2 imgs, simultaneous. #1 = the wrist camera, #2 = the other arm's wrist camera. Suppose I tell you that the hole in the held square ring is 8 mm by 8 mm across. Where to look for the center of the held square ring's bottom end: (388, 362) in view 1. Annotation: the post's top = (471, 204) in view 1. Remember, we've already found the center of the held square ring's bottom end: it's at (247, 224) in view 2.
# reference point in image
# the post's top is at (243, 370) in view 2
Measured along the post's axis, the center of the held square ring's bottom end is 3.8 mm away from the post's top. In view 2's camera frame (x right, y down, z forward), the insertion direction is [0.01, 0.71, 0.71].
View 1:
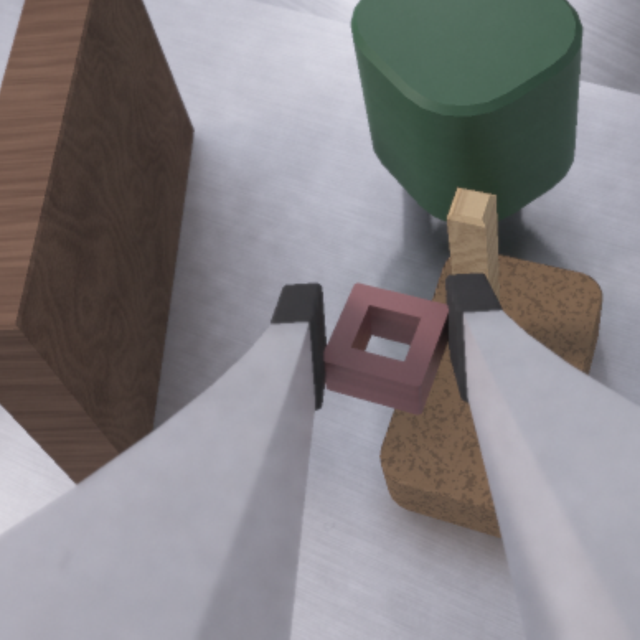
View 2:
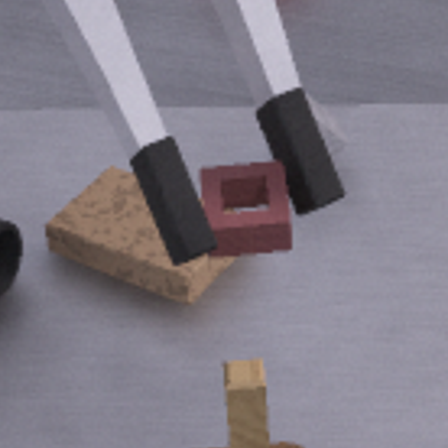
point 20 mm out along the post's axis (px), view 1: (466, 128)
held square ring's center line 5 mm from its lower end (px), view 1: (387, 343)
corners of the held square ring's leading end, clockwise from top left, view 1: (358, 312), (450, 336), (421, 417), (324, 390)
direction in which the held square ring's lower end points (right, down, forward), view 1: [0.08, 0.67, 0.74]
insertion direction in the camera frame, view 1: [0.15, 0.56, 0.81]
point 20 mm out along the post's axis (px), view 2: (237, 277)
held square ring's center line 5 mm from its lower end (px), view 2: (245, 205)
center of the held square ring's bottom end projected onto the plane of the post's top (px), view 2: (248, 241)
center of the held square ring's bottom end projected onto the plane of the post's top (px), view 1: (390, 374)
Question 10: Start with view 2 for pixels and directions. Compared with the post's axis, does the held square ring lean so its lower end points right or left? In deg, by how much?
right, 1°
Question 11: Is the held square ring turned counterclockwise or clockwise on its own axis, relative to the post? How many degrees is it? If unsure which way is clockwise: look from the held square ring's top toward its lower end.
0°
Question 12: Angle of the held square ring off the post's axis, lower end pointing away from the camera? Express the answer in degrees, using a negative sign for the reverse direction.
8
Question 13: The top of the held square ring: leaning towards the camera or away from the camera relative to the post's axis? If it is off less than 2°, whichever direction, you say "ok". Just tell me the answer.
towards
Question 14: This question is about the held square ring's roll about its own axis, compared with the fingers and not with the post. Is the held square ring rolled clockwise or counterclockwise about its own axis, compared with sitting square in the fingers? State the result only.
clockwise
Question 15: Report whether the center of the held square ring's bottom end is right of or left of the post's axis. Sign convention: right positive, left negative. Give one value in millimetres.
2
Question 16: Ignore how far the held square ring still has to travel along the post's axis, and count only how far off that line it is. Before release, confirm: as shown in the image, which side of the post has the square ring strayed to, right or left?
Right
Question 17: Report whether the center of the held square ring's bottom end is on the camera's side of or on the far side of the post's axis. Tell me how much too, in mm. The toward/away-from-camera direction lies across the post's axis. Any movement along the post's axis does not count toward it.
far side, 33 mm
